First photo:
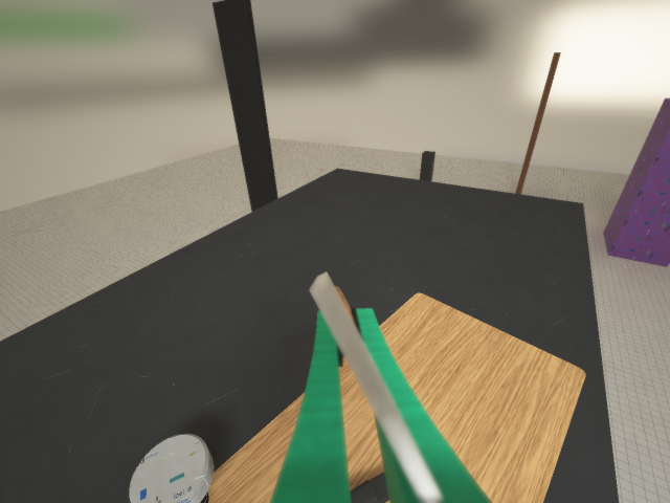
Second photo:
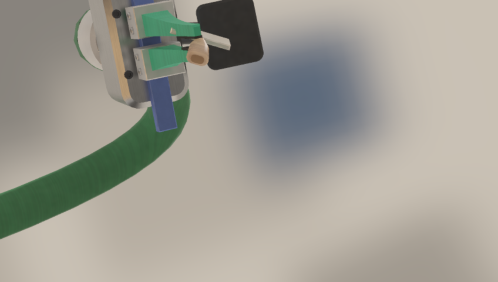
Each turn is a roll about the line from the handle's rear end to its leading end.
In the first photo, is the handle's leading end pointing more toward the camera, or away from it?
Away

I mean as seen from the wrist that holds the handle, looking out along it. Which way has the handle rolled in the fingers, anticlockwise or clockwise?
Anticlockwise

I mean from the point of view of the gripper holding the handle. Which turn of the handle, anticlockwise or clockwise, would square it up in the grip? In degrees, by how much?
Clockwise, 26 deg

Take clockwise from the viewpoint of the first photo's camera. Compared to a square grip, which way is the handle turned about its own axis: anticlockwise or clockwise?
Anticlockwise
